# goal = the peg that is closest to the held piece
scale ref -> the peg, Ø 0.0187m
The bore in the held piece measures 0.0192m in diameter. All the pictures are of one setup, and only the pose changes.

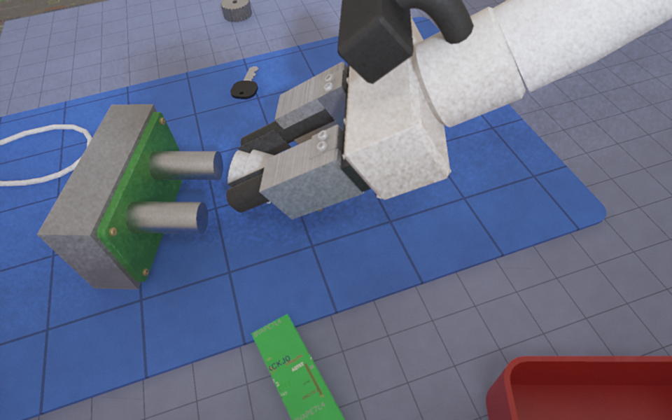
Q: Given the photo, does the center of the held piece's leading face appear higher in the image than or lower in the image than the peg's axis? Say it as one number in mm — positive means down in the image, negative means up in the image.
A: 1.2
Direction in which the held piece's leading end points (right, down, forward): [-0.96, -0.27, -0.05]

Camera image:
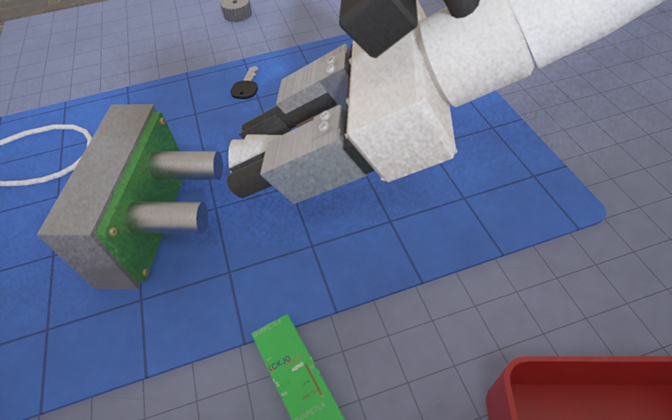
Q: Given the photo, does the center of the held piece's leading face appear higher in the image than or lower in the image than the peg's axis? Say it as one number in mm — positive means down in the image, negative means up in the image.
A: -4.9
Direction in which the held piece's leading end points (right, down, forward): [-1.00, -0.02, 0.04]

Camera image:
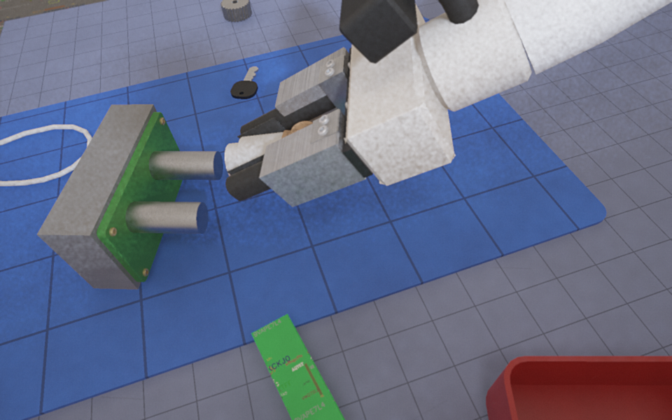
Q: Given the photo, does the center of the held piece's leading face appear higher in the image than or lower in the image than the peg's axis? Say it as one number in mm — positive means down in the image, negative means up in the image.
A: -2.4
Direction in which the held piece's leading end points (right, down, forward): [-0.98, 0.09, 0.15]

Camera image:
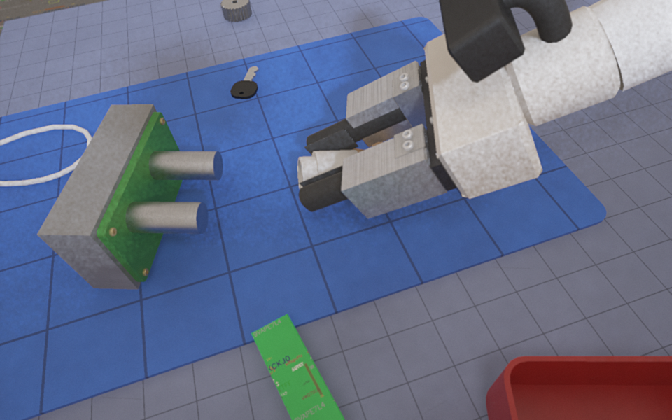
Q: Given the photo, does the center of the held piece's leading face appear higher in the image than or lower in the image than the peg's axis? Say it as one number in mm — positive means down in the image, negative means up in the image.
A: 5.8
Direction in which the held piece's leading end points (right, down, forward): [-0.98, 0.06, -0.20]

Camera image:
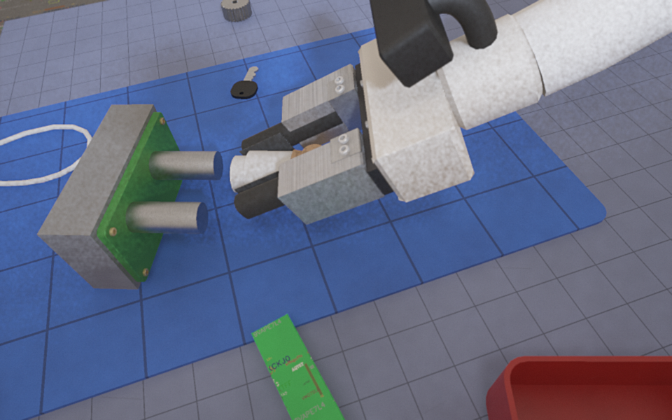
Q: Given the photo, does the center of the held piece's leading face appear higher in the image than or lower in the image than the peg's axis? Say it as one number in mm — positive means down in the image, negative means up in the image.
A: 5.5
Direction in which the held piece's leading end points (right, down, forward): [-1.00, -0.03, 0.09]

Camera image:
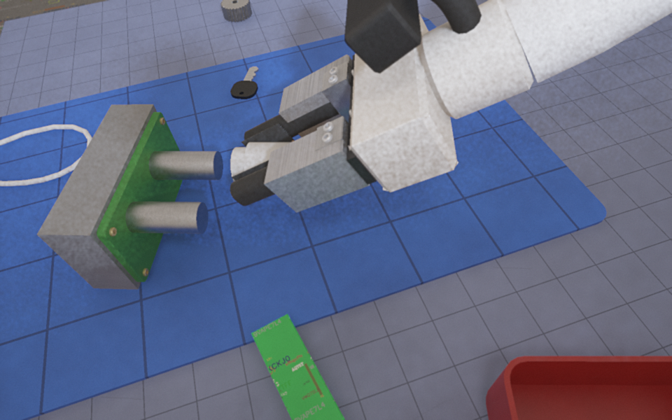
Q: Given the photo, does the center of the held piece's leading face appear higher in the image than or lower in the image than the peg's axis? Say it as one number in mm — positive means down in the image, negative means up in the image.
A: 0.0
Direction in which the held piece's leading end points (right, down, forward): [-1.00, -0.01, 0.08]

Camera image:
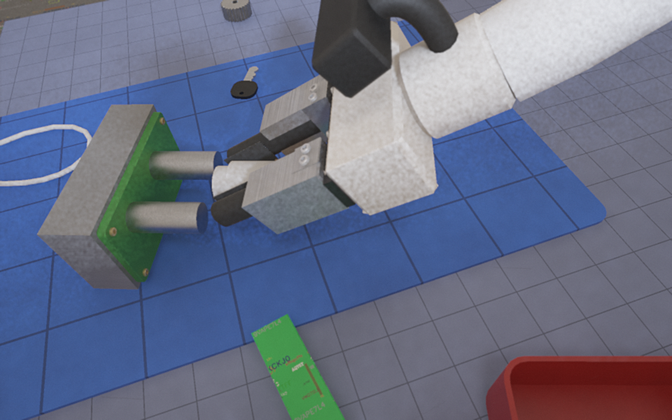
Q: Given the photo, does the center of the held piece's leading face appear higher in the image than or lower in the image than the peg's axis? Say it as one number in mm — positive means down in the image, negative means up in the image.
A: 12.0
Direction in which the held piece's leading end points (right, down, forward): [-1.00, -0.01, 0.08]

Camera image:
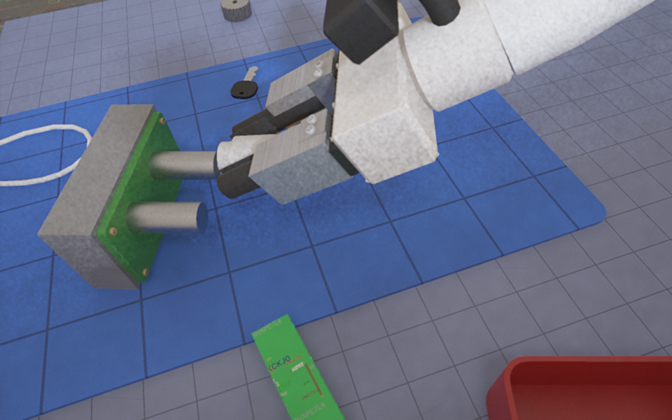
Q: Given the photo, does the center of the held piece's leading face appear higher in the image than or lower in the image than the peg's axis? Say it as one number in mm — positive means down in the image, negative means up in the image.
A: -3.7
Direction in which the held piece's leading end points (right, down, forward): [-0.99, 0.03, 0.10]
